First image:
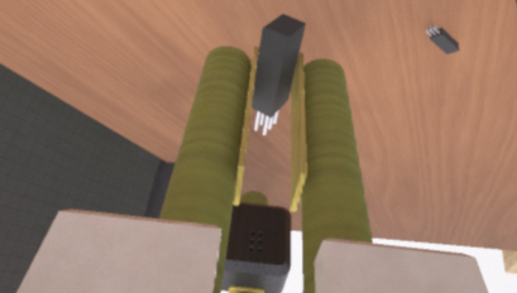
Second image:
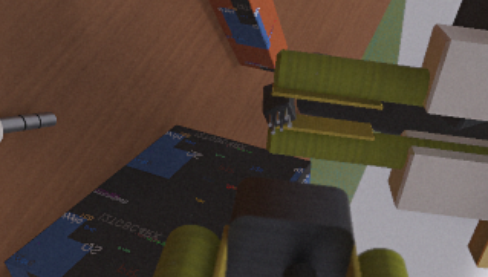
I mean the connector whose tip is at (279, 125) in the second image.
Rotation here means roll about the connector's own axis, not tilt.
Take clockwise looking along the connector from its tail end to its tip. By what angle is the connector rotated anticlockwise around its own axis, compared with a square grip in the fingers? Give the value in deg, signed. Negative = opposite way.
-29
